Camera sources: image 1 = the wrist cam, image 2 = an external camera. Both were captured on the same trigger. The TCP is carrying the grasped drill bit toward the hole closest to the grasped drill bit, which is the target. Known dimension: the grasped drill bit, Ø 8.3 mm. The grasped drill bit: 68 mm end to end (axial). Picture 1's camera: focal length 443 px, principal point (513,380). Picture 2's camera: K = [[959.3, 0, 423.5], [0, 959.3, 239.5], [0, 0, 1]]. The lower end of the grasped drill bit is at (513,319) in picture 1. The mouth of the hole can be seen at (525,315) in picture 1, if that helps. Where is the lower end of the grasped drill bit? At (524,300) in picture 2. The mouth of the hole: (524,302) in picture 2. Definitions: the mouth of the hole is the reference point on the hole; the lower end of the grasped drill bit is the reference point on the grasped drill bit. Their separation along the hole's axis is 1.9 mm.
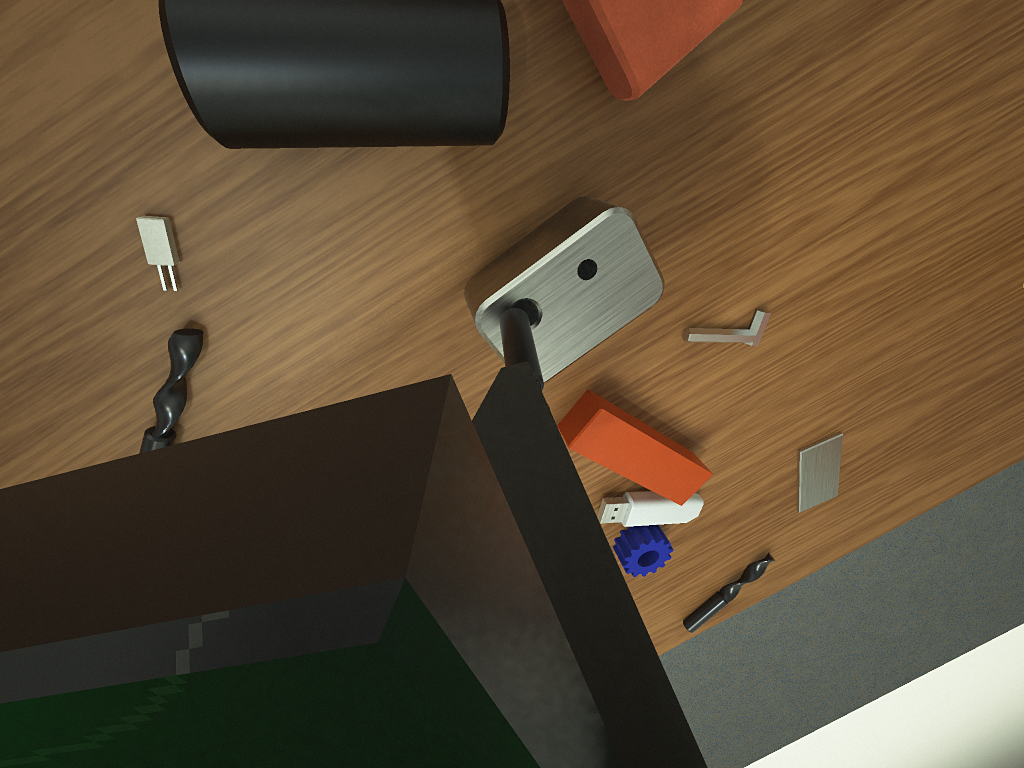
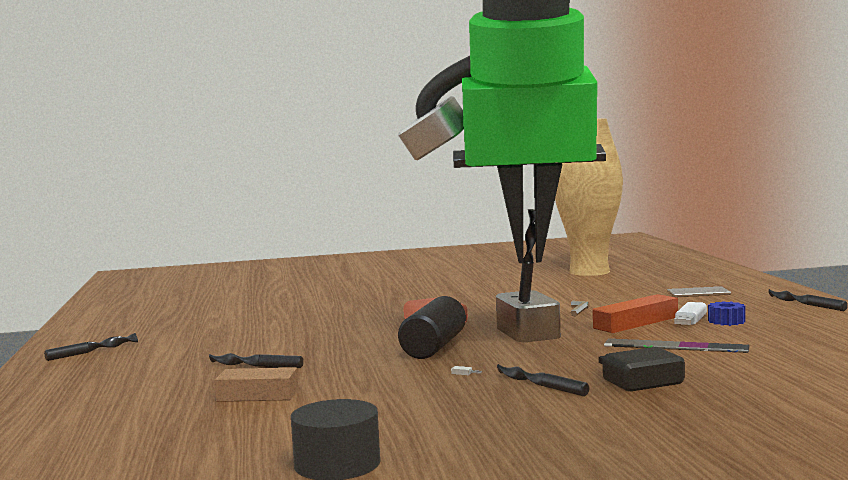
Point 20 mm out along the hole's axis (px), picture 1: (544,343)
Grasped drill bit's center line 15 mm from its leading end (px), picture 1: (519,349)
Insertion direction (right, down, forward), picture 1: [-0.22, -0.47, 0.85]
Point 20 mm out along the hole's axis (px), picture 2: (524,275)
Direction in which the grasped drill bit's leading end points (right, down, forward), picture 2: [-0.06, 0.95, 0.31]
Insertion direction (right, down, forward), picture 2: [0.05, 0.99, 0.15]
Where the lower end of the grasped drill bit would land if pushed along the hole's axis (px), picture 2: (524,303)
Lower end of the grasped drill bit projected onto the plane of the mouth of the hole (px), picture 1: (512,317)
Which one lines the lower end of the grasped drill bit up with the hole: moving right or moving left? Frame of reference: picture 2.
Right
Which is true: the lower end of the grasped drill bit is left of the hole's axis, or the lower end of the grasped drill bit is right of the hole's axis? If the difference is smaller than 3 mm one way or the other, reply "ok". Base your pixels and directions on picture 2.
ok
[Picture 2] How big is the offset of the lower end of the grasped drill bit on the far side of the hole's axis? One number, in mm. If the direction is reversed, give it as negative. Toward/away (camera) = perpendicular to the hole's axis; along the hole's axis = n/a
-3.7
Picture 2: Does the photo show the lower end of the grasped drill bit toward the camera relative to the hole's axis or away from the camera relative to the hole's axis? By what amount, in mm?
Toward, 3.7 mm
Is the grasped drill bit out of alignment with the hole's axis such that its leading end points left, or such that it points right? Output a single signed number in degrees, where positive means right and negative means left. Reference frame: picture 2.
-7
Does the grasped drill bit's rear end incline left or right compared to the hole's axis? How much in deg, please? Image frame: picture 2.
Right, 7 deg
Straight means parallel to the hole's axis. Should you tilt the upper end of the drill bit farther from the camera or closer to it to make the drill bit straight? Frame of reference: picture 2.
farther
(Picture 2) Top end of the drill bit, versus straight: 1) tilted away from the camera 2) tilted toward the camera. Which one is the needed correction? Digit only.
1
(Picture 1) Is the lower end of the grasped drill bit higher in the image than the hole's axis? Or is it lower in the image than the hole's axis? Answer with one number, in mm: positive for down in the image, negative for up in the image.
0.2
